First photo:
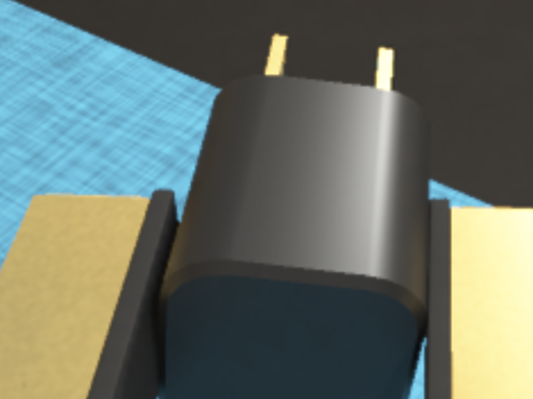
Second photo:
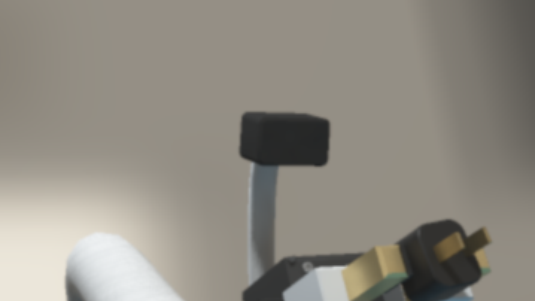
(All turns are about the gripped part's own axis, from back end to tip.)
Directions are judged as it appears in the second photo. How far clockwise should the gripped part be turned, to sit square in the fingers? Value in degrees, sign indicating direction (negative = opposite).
7
